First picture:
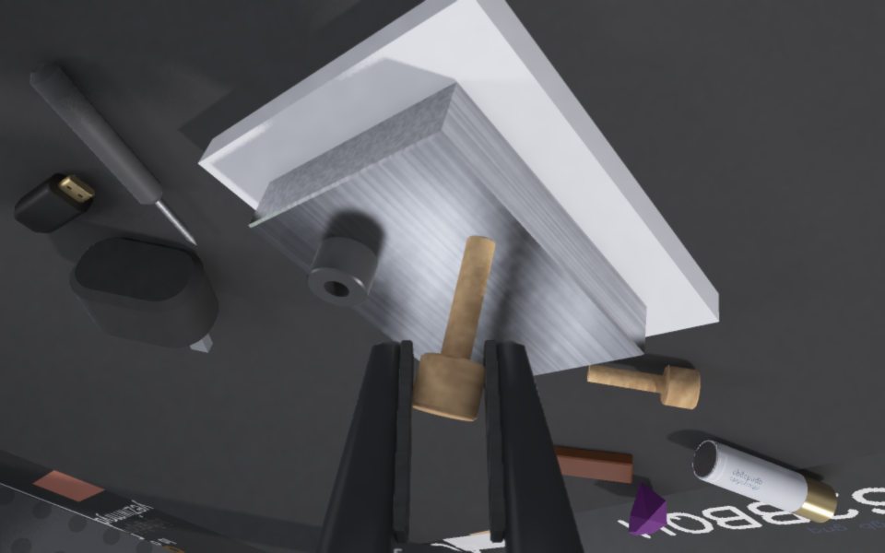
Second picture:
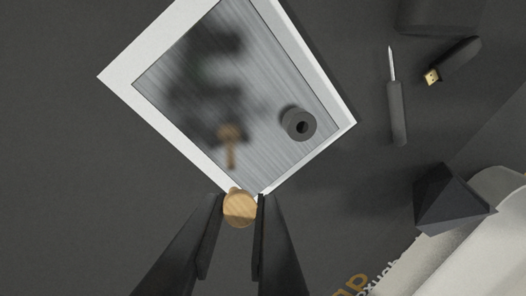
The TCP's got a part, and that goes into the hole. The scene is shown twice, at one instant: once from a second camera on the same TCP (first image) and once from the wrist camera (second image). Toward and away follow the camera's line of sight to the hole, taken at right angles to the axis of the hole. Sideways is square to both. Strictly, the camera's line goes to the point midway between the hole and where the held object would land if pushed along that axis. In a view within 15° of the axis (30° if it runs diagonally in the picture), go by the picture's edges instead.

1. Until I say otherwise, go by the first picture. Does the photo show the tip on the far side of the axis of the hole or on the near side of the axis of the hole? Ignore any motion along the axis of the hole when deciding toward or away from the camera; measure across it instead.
near side

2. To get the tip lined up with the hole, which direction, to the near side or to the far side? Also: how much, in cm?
far side, 3.62 cm
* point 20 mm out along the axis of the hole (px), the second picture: (318, 142)
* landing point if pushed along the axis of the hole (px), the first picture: (484, 228)
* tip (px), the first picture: (481, 240)
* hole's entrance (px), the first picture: (336, 289)
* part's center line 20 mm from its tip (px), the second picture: (237, 202)
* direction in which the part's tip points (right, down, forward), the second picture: [-0.19, -0.02, 0.98]
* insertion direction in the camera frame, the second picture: [-0.17, -0.37, 0.91]
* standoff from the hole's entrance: 0.30 cm
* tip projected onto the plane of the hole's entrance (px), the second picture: (233, 188)
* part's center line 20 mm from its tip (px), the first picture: (458, 343)

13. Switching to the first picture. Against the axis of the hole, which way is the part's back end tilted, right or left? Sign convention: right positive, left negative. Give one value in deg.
3
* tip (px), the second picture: (234, 191)
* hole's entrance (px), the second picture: (302, 127)

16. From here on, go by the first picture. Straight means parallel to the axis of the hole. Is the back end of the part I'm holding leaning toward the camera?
No.

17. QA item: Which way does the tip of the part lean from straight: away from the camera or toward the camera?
The tip leans 20° toward the camera.
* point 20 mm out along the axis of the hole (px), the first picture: (308, 364)

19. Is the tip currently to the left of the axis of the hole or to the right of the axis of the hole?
right

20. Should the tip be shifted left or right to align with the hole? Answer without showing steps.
left
